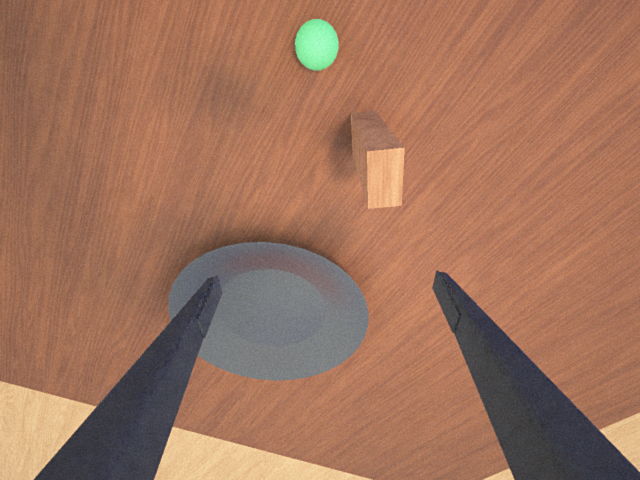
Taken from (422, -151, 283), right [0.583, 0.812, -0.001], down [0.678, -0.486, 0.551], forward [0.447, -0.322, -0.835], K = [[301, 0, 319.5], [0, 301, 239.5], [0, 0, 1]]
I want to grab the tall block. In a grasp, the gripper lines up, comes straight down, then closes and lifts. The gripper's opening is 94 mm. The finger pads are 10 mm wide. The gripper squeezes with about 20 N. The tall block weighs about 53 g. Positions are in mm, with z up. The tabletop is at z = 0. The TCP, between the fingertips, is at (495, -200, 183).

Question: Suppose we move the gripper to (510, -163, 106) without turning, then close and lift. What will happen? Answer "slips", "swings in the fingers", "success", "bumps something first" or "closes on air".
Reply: success
